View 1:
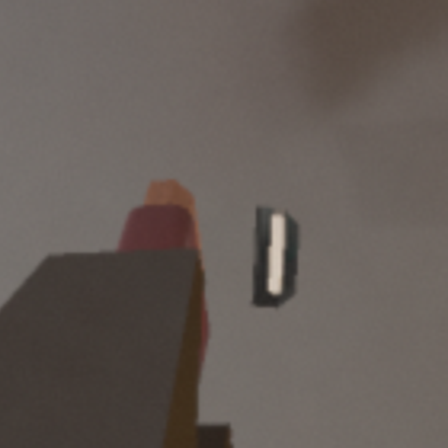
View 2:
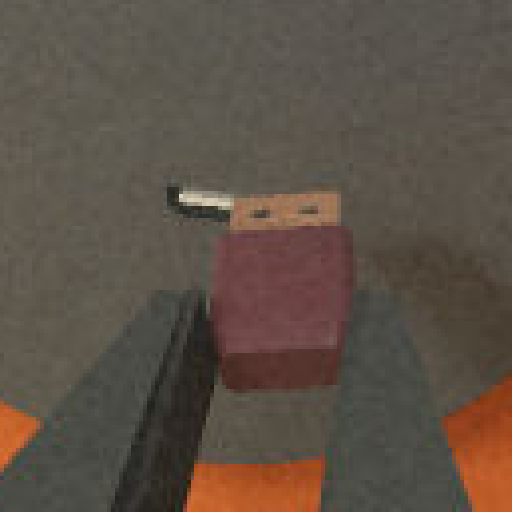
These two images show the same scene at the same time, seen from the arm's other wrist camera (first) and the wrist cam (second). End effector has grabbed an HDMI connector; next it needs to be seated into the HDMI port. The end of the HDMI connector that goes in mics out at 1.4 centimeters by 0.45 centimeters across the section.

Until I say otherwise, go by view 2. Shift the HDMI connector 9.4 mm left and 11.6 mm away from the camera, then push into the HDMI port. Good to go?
Not yet. Tilt the HDMI connector's tail end 6° left, pivoting on its tip. Twist it 9° clockwise, as seen from its tail end. Then make that move, and guide it straight in.
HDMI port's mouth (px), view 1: x=275, y=258
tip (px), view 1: x=179, y=234
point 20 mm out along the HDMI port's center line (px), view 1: x=260, y=362
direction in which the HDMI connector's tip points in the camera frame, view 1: [-0.02, -0.46, 0.89]
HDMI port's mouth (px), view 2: x=216, y=206
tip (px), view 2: x=286, y=207
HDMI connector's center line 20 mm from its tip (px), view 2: x=284, y=304
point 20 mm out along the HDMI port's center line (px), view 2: x=194, y=293
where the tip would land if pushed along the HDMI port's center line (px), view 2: x=297, y=156
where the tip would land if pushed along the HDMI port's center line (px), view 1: x=193, y=175

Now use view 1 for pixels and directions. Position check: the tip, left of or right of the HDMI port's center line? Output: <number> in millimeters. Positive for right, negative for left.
-11.4

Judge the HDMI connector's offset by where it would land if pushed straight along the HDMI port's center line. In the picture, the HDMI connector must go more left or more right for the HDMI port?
More right
